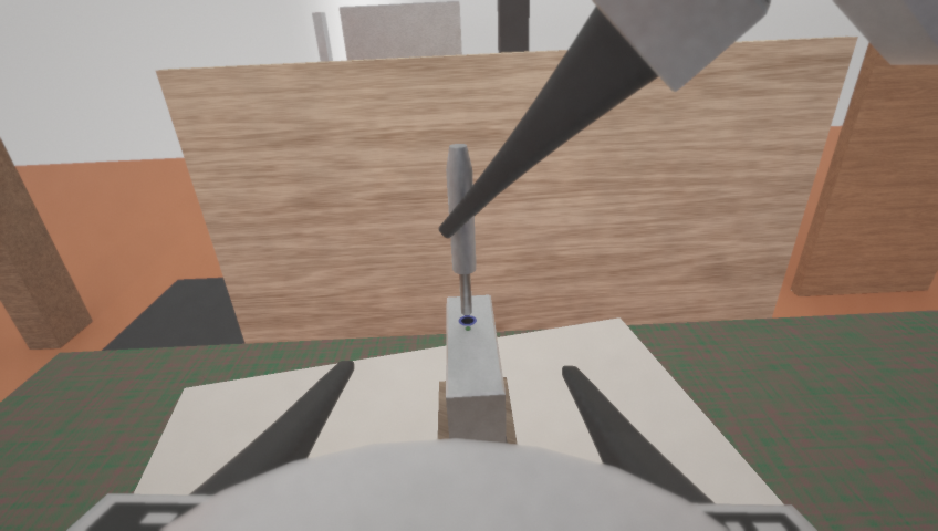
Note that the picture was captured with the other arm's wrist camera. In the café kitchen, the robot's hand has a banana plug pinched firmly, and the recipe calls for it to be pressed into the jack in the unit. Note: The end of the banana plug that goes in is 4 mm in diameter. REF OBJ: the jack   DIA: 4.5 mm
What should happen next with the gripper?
It's lined up and straight, so push it straight in.
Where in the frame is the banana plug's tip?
[466, 313]
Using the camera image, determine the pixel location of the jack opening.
[467, 320]
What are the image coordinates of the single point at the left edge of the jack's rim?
[461, 321]
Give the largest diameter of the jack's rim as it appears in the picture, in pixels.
13 px
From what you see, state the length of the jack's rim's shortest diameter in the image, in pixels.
7 px
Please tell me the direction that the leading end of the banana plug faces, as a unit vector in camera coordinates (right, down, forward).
[0.04, 0.88, 0.47]
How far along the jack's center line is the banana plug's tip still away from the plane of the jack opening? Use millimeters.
2.9 mm
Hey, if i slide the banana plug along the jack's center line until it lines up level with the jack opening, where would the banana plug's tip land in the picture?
[467, 320]
